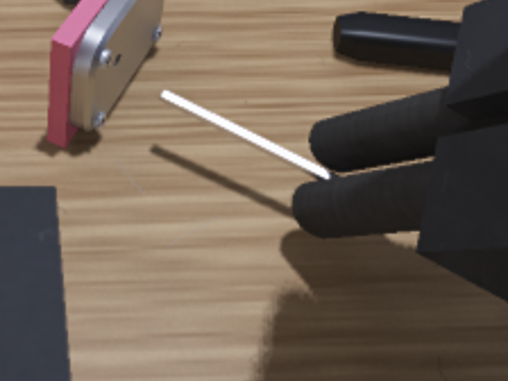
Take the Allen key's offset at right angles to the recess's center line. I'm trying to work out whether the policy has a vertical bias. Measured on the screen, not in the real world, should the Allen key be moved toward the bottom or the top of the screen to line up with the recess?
Top

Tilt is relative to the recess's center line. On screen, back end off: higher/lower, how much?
Lower, 4°

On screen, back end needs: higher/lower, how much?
Higher, 4°
